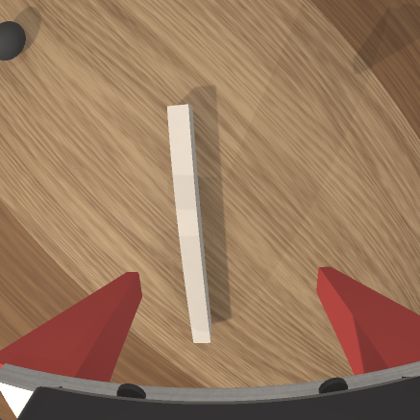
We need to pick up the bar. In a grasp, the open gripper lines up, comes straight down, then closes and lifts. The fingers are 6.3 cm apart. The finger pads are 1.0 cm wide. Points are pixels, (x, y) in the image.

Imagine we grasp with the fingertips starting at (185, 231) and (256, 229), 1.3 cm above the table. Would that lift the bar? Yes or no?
No
